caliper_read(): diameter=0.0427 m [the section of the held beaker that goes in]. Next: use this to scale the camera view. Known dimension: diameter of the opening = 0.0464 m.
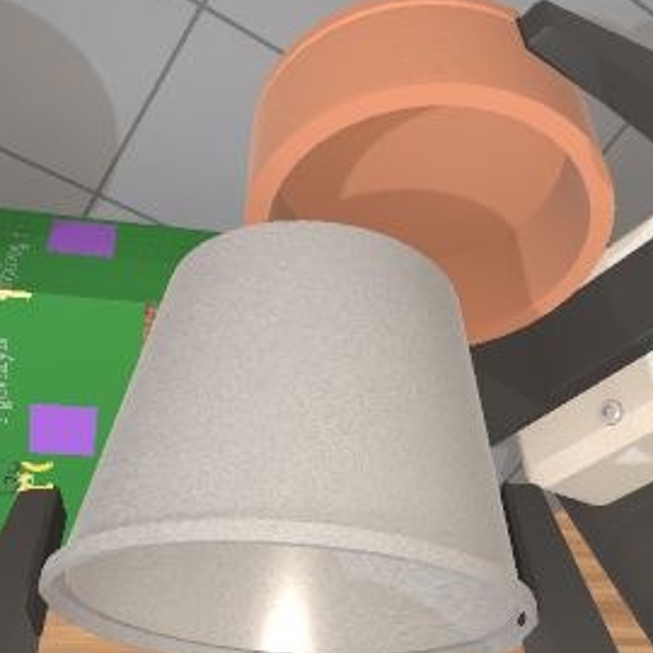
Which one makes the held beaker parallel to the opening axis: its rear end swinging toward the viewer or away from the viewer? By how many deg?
8 deg toward
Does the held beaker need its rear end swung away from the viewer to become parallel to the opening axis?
no
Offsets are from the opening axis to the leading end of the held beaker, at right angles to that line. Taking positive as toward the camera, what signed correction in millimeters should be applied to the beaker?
+8.2 mm
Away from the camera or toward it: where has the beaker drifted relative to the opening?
Away from it
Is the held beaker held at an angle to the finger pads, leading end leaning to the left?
no
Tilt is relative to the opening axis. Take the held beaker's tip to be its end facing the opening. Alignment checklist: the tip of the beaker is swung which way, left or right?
right
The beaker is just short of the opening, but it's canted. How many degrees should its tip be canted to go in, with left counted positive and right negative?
+4°
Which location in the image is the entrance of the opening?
x=427, y=237
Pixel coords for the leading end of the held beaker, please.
x=313, y=311
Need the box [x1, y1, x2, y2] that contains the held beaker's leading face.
[169, 220, 458, 380]
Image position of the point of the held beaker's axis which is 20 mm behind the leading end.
x=303, y=436
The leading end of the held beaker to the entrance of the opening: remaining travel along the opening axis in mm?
6.1 mm
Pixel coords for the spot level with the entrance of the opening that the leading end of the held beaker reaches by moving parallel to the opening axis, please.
x=314, y=281
